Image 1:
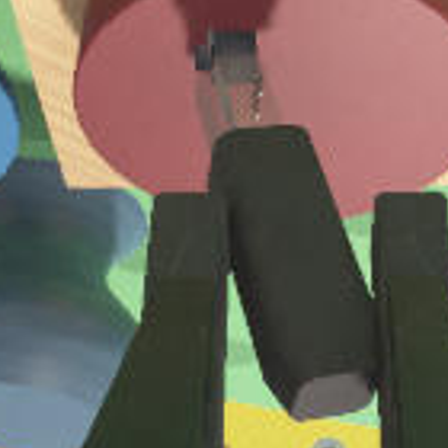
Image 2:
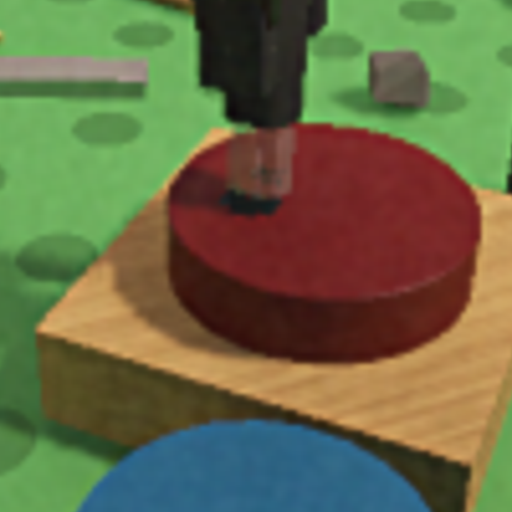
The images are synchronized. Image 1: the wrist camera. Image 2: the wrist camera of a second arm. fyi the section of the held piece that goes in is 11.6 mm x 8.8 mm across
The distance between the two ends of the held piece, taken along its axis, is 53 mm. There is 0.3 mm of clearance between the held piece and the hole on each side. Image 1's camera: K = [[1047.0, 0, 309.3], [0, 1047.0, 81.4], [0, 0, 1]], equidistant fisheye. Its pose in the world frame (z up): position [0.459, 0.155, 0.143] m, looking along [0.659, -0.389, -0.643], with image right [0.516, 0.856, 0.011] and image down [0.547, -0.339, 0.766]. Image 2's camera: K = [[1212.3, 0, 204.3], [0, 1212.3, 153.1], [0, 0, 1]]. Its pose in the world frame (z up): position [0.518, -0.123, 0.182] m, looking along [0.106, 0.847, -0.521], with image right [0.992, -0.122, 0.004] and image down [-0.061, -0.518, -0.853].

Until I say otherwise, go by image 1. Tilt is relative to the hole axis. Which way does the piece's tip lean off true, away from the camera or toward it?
Away
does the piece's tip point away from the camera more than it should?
yes
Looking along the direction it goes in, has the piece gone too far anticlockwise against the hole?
No
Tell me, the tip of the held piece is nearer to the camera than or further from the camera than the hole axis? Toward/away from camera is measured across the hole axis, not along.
further
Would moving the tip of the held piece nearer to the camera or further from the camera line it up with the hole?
nearer
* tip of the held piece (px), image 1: (231, 83)
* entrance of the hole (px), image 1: (233, 58)
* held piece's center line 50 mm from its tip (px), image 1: (329, 374)
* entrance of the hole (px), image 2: (250, 201)
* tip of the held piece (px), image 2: (258, 190)
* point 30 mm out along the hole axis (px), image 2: (254, 75)
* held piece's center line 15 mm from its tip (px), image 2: (262, 120)
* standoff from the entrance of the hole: 3.4 mm
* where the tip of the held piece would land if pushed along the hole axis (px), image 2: (257, 203)
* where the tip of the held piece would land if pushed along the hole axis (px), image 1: (232, 65)
